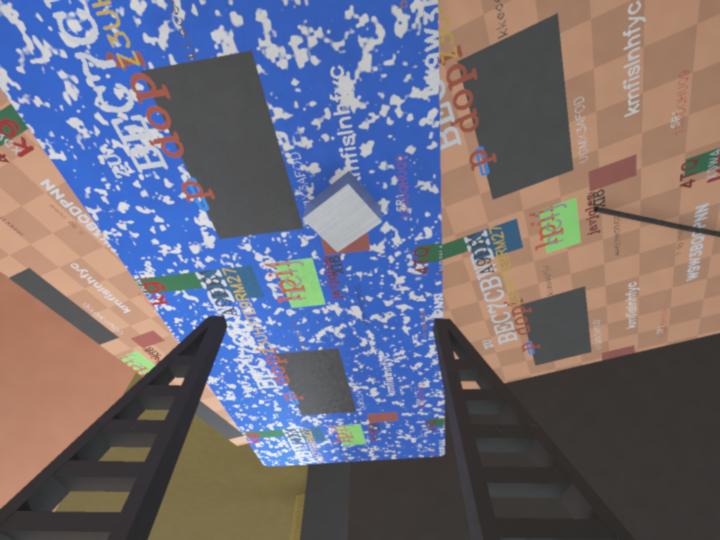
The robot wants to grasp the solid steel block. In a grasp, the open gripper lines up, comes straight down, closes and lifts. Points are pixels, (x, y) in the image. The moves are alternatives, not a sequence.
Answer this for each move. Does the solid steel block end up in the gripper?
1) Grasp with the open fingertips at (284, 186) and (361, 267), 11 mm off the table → Yes.
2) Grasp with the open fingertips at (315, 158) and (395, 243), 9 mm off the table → Yes.
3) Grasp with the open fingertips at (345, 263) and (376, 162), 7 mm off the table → No.
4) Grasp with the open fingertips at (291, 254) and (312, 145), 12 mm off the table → No.
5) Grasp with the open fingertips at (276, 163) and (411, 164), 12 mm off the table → No.
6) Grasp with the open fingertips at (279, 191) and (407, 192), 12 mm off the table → No.
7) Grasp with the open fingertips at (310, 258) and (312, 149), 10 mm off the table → No.
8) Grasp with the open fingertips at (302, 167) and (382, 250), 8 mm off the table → Yes.
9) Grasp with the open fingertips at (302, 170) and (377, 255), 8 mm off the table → Yes.
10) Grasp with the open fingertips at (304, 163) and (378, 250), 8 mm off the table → Yes.
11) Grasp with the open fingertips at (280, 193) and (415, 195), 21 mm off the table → No.
